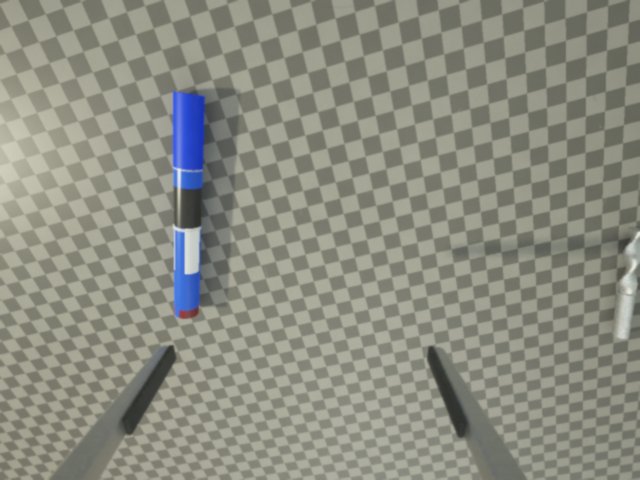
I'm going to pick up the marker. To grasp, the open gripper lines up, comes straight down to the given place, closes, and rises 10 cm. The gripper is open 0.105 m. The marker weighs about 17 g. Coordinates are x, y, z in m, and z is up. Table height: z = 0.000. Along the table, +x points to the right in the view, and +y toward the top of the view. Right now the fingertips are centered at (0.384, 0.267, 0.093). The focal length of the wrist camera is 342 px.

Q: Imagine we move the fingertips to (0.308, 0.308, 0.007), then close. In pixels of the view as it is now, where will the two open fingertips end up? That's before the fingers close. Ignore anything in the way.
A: (98, 202) and (269, 202)

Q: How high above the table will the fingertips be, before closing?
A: 0.007 m

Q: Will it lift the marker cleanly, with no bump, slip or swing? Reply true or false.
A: true
